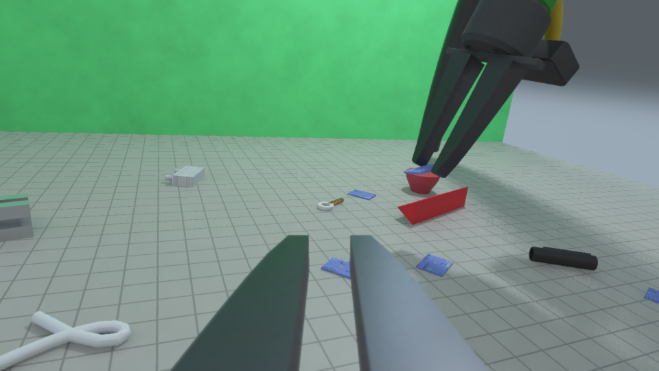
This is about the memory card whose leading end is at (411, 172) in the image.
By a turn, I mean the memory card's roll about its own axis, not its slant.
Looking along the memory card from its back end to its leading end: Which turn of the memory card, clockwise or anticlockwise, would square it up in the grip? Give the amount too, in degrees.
Anticlockwise, 16 deg
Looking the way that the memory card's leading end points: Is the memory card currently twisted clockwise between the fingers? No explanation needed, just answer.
Yes
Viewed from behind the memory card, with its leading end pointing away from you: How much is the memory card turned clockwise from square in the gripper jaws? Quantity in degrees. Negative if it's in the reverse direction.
16
